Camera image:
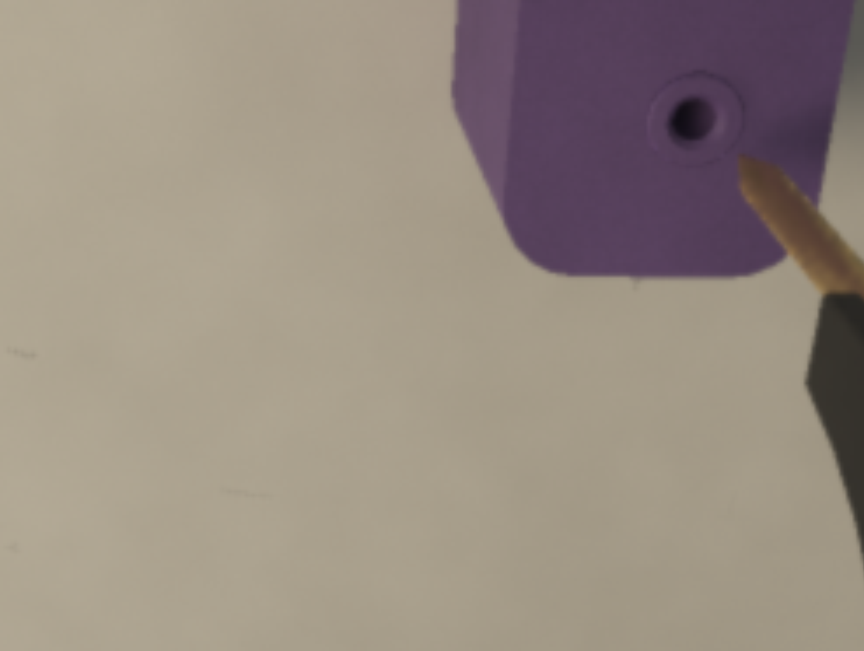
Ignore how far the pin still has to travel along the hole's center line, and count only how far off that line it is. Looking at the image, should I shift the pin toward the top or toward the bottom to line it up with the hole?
Shift it toward the top of the image.

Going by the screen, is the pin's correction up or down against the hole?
The correction is up on the screen.

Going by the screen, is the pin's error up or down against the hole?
The error is down on the screen.

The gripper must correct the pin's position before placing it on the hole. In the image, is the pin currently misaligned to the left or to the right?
To the right

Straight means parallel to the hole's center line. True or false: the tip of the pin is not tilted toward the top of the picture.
False

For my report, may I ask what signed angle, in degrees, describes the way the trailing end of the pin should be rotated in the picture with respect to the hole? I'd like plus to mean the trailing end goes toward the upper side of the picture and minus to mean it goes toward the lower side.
+3.5°

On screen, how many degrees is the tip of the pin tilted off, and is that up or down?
3.5°, up
